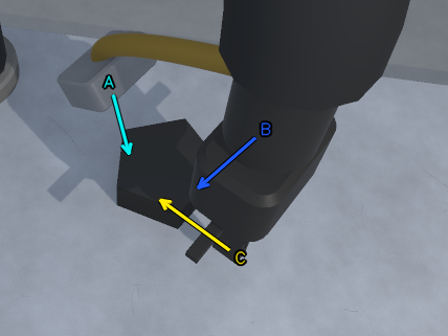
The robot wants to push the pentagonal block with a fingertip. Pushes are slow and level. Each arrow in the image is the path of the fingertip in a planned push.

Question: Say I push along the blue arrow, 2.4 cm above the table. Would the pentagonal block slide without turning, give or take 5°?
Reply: No
